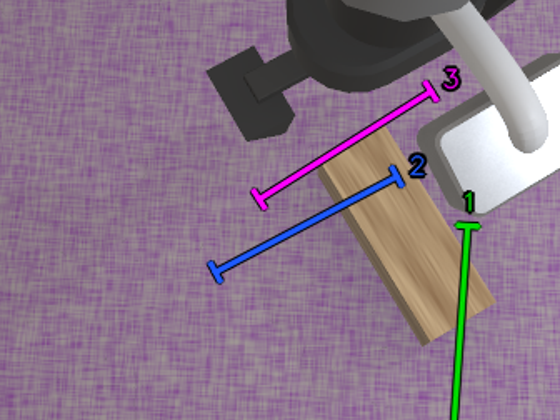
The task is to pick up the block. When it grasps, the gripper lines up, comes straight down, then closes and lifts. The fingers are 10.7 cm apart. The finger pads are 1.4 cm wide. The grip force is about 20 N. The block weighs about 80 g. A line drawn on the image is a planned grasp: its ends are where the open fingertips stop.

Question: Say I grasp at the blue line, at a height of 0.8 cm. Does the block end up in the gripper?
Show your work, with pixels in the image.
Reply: Open fingertips: [215, 272] and [396, 176]
Way in: a finger hits the block at [409, 174].
Answer: No.
